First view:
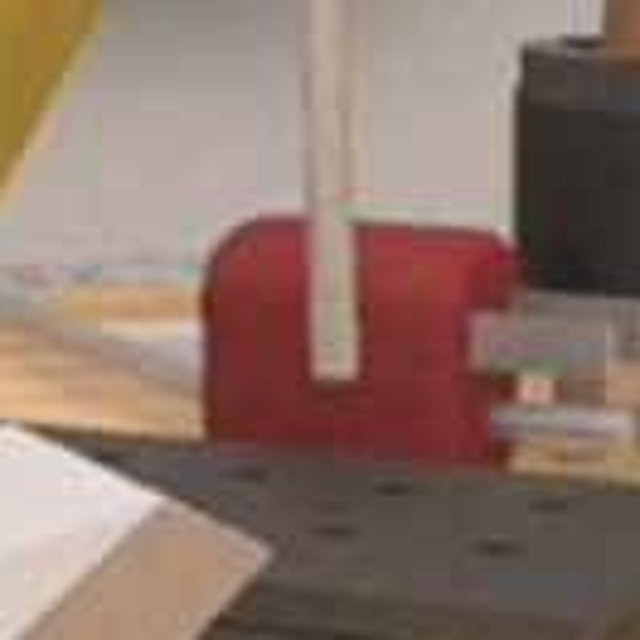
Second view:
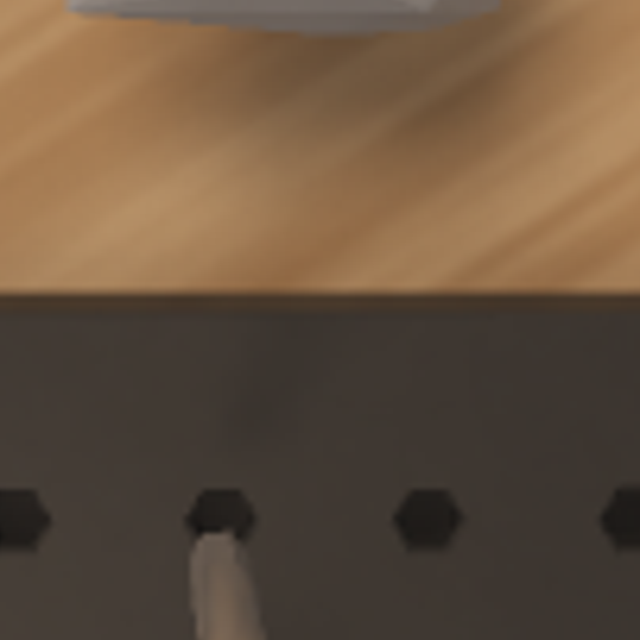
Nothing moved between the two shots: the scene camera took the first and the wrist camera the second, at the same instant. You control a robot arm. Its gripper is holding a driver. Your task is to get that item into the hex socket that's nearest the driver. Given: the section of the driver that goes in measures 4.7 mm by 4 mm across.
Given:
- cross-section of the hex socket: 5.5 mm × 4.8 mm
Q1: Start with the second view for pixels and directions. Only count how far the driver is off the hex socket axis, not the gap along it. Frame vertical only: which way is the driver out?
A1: Toward the top

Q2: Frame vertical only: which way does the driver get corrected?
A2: Toward the bottom
